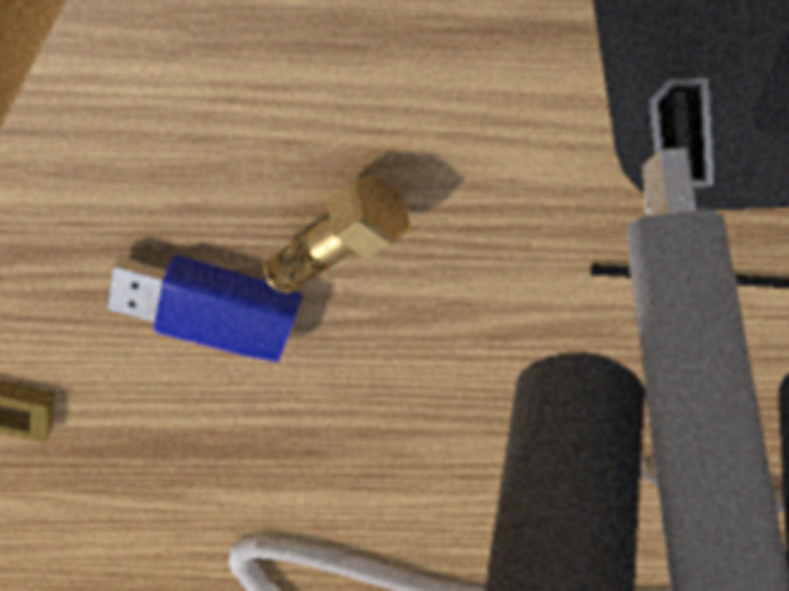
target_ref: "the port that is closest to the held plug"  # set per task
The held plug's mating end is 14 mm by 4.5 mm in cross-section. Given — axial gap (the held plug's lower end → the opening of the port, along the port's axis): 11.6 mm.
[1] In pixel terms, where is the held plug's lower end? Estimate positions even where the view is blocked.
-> (665, 187)
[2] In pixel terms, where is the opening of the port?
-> (682, 135)
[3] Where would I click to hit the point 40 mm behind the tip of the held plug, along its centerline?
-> (720, 556)
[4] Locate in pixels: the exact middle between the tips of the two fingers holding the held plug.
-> (711, 378)
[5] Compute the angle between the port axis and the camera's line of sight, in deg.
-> 40°
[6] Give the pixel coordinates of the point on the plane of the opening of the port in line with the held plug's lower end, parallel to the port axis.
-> (666, 118)
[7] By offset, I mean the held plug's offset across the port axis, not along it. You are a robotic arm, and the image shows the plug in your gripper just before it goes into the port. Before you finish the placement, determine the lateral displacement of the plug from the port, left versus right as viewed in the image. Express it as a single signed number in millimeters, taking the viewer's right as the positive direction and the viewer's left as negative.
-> -1.9 mm
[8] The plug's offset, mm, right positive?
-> -1.9 mm
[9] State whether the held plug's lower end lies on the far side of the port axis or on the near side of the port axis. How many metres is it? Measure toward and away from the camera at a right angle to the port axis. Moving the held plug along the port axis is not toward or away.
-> Near side, 0.0026 m
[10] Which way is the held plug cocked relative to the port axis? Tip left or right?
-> Left
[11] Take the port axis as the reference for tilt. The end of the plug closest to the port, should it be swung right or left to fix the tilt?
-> It should be swung right.
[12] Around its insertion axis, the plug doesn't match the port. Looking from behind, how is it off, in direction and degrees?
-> Clockwise by 2°
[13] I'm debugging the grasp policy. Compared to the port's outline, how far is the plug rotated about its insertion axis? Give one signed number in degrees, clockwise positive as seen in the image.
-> 2°
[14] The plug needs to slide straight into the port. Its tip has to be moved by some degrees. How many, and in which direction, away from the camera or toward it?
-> 13 degrees, away from the camera.
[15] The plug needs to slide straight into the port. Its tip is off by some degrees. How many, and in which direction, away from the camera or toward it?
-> 13 degrees, toward the camera.
